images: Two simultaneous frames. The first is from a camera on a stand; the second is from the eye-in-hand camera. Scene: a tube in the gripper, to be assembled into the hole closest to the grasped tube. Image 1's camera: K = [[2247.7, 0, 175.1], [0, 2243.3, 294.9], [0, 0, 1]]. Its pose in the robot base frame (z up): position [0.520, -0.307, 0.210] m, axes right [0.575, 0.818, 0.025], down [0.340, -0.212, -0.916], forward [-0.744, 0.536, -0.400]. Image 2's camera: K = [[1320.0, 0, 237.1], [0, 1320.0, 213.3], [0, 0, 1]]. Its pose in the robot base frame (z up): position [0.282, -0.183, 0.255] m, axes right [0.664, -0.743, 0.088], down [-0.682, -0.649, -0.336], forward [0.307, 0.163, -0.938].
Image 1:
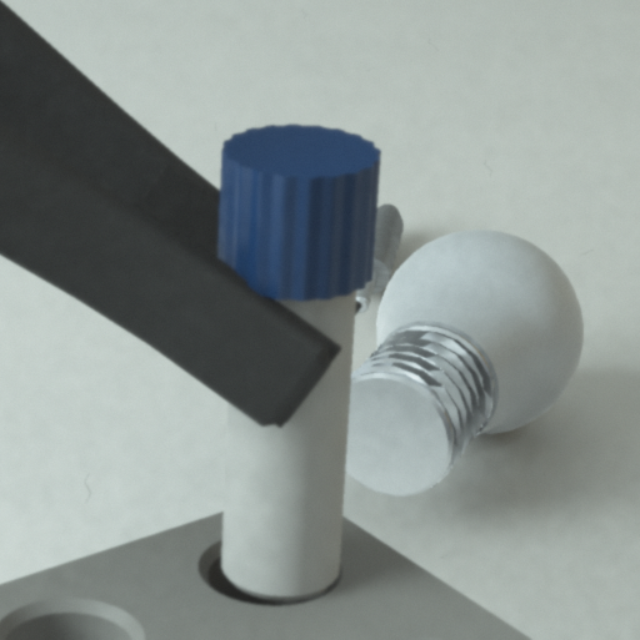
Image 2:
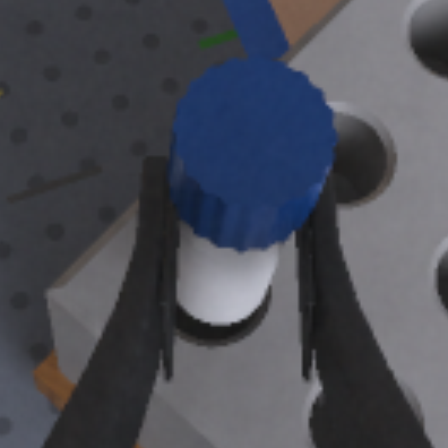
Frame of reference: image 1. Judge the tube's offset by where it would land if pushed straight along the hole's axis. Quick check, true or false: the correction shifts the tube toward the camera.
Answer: False

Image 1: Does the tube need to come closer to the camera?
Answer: No.

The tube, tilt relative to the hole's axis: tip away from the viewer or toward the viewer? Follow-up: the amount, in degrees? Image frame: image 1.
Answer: 0°
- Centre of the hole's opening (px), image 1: [270, 568]
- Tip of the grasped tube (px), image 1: [280, 572]
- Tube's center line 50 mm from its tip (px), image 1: [299, 192]
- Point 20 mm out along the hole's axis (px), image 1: [277, 423]
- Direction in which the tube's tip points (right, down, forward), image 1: [-0.03, 0.92, 0.40]
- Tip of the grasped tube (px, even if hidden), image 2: [218, 278]
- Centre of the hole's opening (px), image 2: [211, 288]
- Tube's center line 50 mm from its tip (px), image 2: [251, 149]
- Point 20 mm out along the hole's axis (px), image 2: [221, 245]
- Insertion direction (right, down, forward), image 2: [-0.09, 0.34, 0.94]
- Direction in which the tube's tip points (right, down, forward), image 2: [-0.09, 0.34, 0.94]
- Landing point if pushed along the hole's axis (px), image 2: [218, 279]
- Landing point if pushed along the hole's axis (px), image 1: [280, 574]
